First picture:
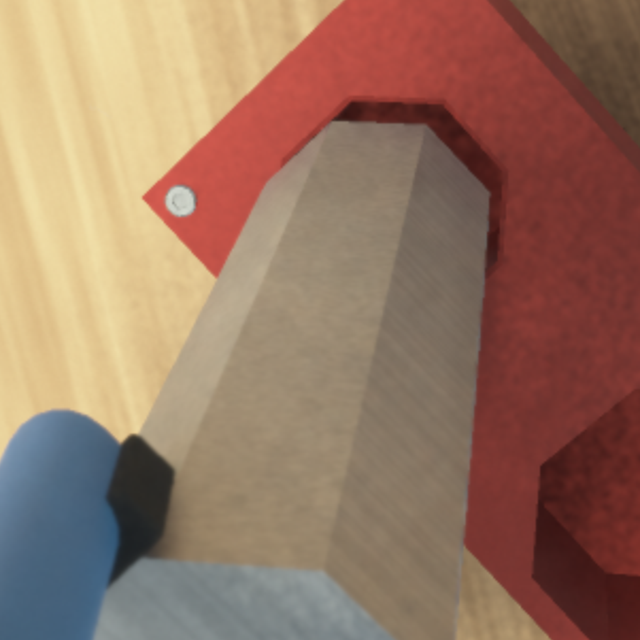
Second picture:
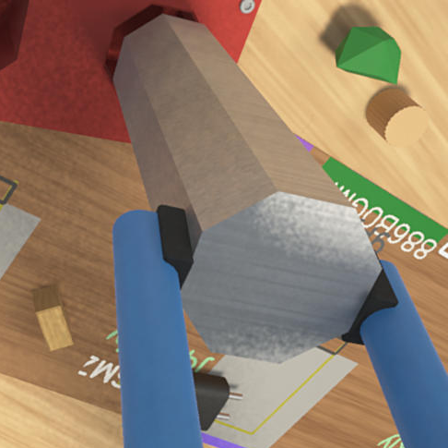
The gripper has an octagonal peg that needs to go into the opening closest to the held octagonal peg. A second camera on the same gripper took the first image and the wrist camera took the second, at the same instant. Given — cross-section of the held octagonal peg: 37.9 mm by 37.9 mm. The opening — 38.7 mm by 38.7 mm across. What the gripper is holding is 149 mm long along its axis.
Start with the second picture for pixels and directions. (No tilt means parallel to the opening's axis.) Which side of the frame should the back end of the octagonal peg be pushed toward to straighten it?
Right
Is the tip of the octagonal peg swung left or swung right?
It's swung right.
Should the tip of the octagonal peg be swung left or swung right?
It should be swung left.
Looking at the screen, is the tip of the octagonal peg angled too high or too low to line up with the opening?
Too low
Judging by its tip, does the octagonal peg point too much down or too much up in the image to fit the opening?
down
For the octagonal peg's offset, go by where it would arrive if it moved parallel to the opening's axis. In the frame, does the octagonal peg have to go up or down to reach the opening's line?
It has to go down in the frame.
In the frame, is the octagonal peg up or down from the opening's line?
It's up from the line in the frame.
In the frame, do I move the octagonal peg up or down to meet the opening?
down
